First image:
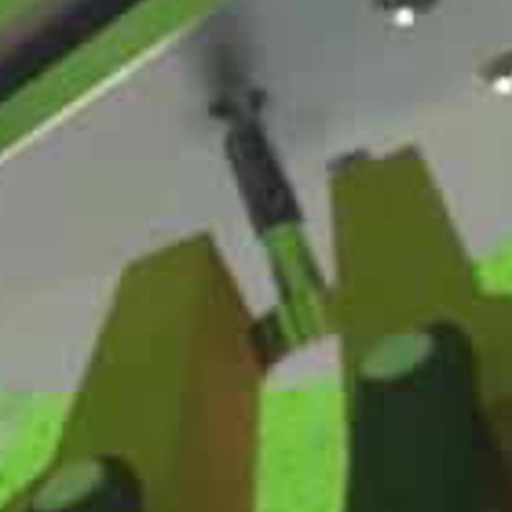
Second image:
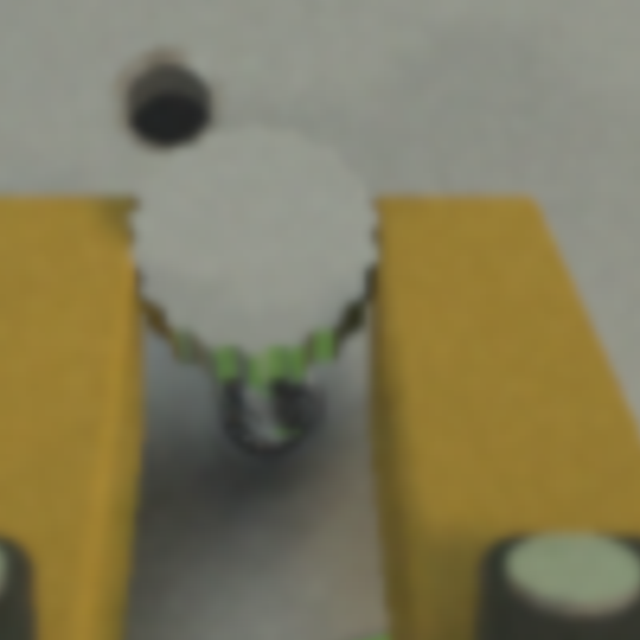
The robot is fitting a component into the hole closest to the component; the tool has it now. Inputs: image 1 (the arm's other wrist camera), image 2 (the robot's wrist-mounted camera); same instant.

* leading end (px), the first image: [244, 131]
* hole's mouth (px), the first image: [239, 110]
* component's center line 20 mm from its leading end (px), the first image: [314, 318]
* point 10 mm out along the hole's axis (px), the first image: [266, 197]
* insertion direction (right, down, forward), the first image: [-0.27, -0.82, 0.50]
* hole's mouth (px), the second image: [267, 406]
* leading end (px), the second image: [267, 404]
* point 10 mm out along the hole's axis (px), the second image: [268, 358]
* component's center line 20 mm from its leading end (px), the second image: [256, 268]
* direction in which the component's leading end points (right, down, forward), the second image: [0.03, 0.44, 0.90]
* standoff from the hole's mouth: 2.8 mm
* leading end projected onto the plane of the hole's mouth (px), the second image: [267, 417]
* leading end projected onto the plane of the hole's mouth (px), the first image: [237, 107]
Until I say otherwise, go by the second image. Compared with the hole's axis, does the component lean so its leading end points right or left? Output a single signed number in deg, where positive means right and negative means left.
2
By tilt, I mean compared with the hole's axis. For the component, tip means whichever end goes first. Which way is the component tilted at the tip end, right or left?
Right
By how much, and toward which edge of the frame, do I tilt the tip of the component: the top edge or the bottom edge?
5° toward the top edge
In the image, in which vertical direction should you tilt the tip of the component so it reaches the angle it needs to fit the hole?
Up
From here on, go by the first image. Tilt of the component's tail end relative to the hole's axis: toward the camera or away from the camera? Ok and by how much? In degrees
away, 4°
